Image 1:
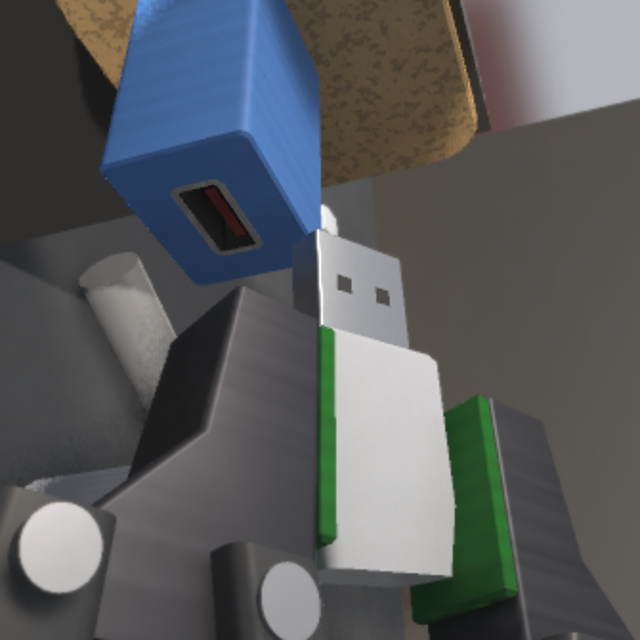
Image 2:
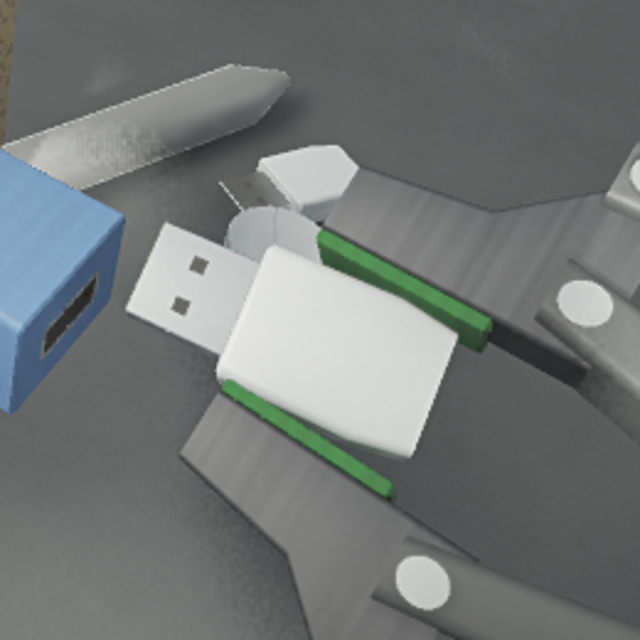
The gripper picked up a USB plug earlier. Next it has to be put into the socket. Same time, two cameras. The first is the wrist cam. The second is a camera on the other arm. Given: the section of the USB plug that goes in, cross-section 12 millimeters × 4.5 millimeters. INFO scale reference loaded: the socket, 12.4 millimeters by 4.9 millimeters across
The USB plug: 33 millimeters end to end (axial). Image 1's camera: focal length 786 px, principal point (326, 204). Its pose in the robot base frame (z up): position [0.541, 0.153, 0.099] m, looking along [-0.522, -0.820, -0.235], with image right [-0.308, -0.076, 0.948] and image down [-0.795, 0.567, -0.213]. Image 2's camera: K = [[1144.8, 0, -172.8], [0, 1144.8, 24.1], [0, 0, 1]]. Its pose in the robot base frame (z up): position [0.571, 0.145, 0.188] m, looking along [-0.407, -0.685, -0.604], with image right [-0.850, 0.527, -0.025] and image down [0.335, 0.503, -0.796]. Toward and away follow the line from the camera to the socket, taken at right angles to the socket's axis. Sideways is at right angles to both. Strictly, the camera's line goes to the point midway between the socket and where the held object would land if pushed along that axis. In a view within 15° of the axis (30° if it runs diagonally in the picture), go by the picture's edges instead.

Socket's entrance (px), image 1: (218, 219)
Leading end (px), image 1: (346, 251)
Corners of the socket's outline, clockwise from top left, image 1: (177, 192), (215, 183), (257, 244), (221, 251)
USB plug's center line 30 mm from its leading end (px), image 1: (367, 546)
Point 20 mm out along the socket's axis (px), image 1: (205, 368)
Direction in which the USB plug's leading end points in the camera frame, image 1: [-0.05, -0.84, 0.54]
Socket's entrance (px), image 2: (70, 314)
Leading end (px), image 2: (145, 268)
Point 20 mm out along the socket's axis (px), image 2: (208, 398)
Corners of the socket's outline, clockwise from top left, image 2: (96, 275), (92, 298), (43, 355), (46, 331)
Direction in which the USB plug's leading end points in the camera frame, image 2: [-0.82, -0.33, 0.46]
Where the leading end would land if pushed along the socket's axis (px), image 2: (82, 233)
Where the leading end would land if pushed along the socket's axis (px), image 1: (344, 190)
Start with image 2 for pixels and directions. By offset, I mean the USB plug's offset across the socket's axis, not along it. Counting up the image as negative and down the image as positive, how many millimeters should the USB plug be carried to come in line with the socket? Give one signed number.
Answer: +10 mm
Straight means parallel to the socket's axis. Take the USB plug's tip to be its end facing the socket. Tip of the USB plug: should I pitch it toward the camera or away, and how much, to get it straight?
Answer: Away, 4°
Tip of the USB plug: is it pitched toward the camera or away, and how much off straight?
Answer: Toward, 4°
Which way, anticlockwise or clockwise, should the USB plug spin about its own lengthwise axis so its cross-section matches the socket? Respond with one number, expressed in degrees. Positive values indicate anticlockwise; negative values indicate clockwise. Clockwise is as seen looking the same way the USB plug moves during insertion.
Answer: -33
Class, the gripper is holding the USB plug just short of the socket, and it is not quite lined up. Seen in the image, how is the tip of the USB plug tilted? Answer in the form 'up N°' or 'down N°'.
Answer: down 5°
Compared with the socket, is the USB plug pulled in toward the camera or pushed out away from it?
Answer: Pulled in
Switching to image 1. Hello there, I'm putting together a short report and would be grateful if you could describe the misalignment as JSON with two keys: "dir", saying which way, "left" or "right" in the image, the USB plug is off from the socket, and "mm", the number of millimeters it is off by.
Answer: {"dir": "right", "mm": 15}
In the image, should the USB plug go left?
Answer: Yes
